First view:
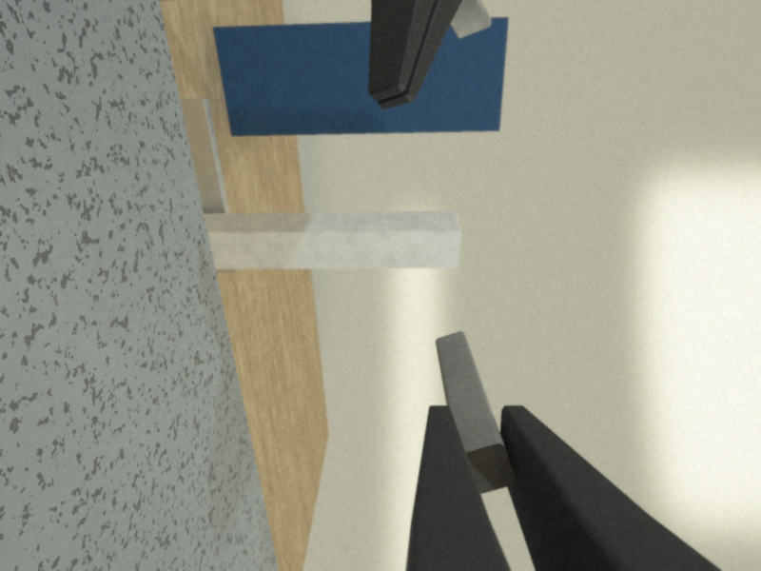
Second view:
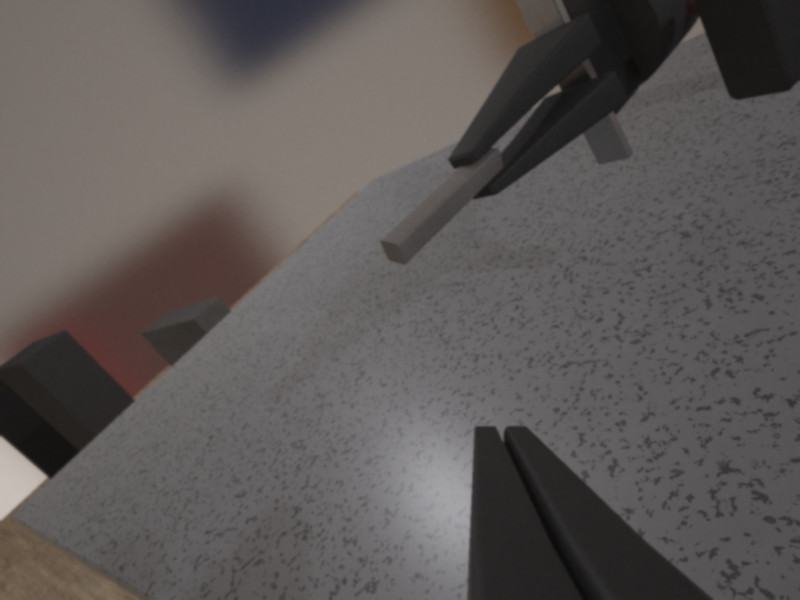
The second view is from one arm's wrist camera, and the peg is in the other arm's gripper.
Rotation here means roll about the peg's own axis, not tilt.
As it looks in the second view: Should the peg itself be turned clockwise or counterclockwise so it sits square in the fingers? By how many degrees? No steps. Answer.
Counterclockwise, 19.6°
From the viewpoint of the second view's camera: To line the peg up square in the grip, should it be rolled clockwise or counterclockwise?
Counterclockwise
